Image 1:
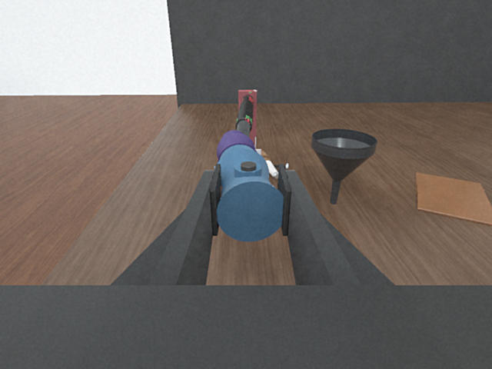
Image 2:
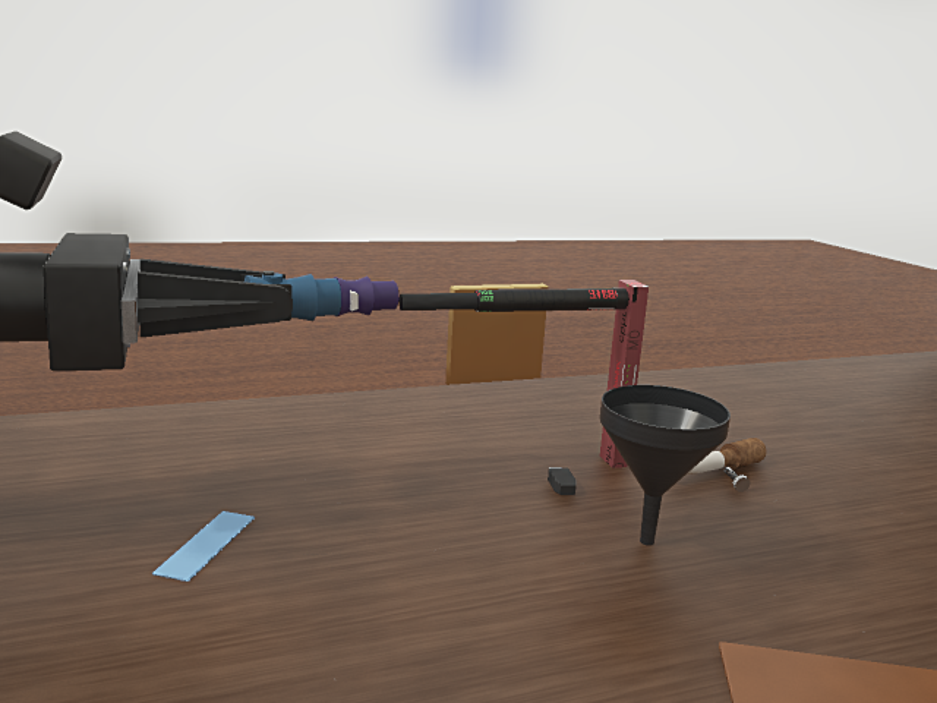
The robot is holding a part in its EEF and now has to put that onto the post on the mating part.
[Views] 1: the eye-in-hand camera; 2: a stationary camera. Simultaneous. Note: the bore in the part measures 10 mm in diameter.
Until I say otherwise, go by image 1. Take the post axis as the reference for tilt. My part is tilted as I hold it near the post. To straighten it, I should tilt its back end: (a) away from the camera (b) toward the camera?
a
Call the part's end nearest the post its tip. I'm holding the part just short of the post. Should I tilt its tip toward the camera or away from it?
Toward the camera.
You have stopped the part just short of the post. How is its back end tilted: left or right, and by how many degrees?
Right, 8°
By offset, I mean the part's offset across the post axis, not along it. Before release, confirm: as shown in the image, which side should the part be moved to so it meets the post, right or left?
Right
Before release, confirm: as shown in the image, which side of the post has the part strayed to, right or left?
Left
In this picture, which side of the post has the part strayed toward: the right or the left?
It has strayed toward the left.
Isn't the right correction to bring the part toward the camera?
No
